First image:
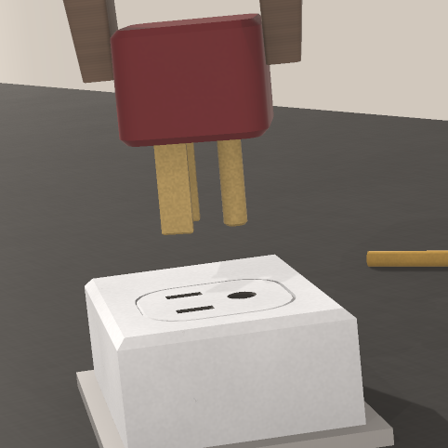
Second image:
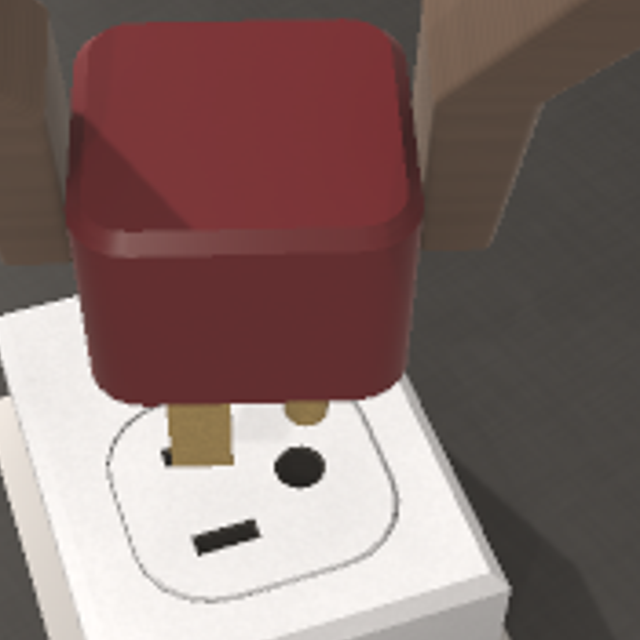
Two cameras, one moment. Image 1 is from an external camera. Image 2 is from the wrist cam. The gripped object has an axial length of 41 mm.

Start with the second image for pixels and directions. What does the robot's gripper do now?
Turn the gripped object 17 degrees counterclockwise, as seen from its back end. Move the gripped object 1.7 mm to the far side. Then push it straight in.

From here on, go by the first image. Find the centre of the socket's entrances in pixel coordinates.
[213, 299]

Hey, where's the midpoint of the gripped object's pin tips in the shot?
[206, 226]

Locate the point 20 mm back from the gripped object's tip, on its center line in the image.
[198, 128]

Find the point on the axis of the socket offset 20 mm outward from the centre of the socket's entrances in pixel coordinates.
[204, 203]

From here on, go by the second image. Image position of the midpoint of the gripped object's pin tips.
[250, 412]

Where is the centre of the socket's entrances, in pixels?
[252, 480]

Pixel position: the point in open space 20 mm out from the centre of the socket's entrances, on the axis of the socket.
[246, 375]

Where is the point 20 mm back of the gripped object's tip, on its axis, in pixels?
[247, 288]

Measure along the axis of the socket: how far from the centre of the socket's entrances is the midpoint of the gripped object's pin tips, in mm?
15.7 mm

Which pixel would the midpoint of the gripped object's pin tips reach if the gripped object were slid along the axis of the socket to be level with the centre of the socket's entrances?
[255, 493]

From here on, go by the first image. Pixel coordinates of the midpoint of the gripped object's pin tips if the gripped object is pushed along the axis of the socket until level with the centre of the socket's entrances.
[214, 301]
